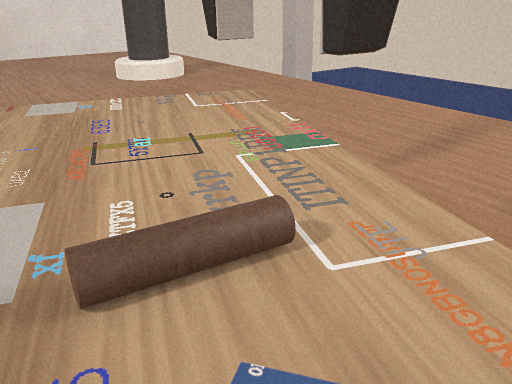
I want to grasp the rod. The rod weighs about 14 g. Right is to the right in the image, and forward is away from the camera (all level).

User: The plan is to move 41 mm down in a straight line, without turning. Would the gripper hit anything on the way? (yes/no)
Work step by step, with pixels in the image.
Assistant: Path of the gripper's tip: (280, 44) to (280, 159)
Height above the table: 75 mm to 34 mm
Nothing is in the way.
Answer: no
